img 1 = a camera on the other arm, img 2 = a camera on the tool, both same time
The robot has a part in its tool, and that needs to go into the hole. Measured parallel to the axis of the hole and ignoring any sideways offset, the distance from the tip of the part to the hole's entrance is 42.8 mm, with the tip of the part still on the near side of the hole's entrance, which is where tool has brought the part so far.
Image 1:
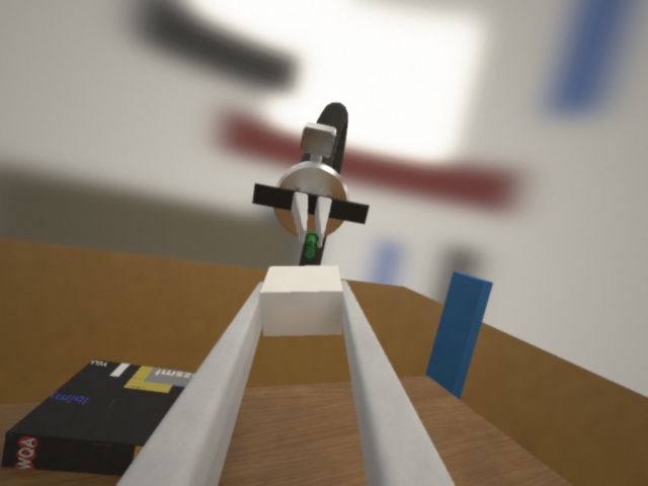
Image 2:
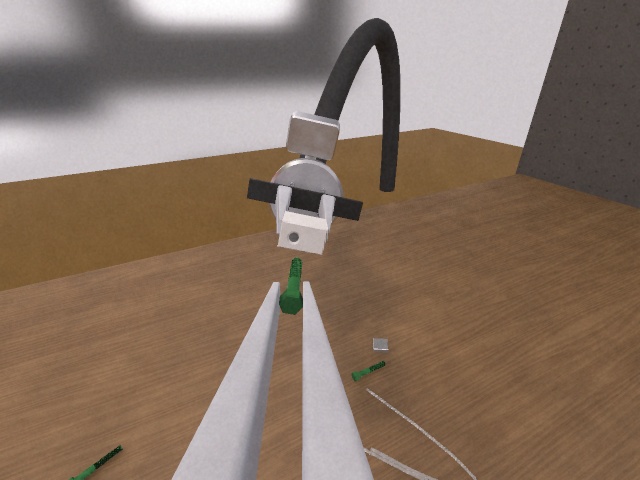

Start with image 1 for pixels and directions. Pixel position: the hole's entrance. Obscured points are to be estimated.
(317, 285)

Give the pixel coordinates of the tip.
(310, 254)

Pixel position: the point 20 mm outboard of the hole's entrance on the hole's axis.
(316, 269)

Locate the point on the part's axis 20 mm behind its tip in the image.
(311, 245)

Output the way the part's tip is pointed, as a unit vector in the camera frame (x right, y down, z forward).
[0.02, 0.26, -0.97]

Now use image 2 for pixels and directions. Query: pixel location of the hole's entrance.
(293, 238)

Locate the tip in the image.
(297, 262)

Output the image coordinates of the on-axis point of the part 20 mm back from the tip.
(294, 279)

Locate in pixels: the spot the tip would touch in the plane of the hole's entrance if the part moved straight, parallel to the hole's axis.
(299, 237)

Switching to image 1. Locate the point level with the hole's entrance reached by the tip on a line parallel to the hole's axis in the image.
(308, 284)

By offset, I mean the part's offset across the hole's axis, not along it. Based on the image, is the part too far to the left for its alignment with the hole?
Yes

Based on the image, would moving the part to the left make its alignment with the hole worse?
Yes

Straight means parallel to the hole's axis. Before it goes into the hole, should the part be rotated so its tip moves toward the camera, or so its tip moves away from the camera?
It should be rotated so its tip moves away from the camera.

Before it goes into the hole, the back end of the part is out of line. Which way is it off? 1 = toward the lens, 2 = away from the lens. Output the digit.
2

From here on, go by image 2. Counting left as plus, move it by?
3.9 mm
